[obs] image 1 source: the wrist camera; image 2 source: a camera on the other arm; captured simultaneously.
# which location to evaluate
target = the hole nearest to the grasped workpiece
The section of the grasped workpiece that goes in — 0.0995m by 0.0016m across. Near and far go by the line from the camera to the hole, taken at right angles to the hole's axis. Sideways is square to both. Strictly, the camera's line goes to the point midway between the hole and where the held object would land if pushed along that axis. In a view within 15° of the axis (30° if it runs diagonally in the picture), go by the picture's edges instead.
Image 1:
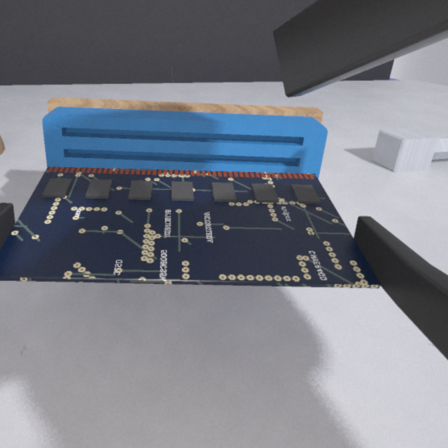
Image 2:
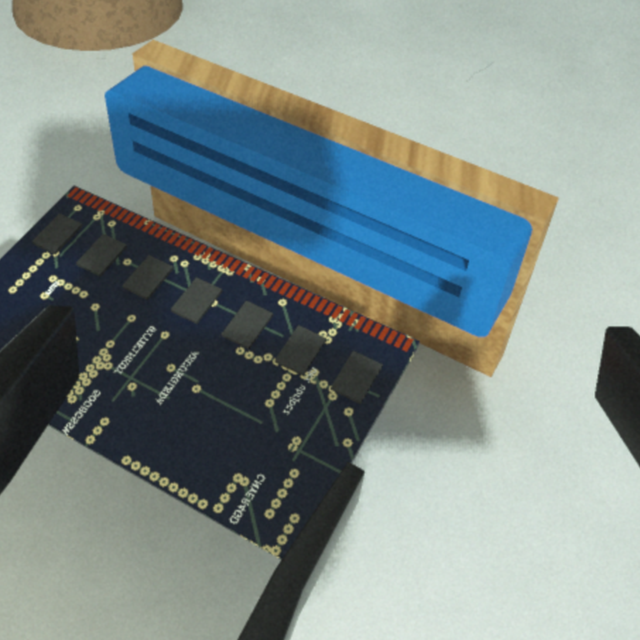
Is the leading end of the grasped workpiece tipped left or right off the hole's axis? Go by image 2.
Left
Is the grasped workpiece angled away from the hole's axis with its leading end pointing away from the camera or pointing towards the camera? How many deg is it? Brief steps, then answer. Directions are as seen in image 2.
If it were straight, the grasped workpiece would be seen about 56° from end-on
It's seen about 62° from end-on
Its back end leans 62 - 56 = 6° away from the camera, so its leading end points towards the camera
Final answer: Towards, 6 degrees
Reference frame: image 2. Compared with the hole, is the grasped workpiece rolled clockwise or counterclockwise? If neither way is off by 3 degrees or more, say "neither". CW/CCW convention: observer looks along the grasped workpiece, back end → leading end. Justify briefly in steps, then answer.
Across its leading end, its midline runs from (82, 190) to (409, 337)
Matched to the hole, that would run from (82, 190) to (409, 338)
So it's rolled about 0°
Final answer: neither
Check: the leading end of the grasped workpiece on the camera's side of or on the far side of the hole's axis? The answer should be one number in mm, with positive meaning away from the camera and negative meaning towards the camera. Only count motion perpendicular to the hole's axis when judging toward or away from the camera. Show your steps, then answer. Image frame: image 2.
Image 2: leading end at (233, 258), hole at (284, 213)
Image 1: leading end at (182, 171), hole at (181, 157)
Let g be the gap along the axis, d the offset away from image 2's camera, and s the offset to the right in image 2
s ≈ -1.3 mm
In image 2 it looks 16.4 mm out along the axis: 0.78 g + 0.63 d = 16.4
In image 1 it looks 5.2 mm out along the axis: 0.34 g + 0.8 d + 0.49 s = 5.2
Solving: g = 23.0 mm, d = -2.5 mm
Final answer: -2.5
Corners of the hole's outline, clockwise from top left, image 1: (64, 148), (299, 158), (297, 166), (65, 157)
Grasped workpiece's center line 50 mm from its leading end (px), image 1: (184, 266)
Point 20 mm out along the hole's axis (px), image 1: (181, 175)
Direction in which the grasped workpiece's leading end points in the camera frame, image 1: [0.00, -0.53, 0.85]
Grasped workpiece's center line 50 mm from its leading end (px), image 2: (104, 423)
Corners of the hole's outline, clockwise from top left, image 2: (133, 141), (460, 286), (457, 296), (135, 151)
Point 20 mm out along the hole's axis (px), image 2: (241, 258)
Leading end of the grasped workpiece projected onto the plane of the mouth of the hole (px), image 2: (285, 205)
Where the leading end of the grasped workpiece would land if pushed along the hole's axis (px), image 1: (182, 151)
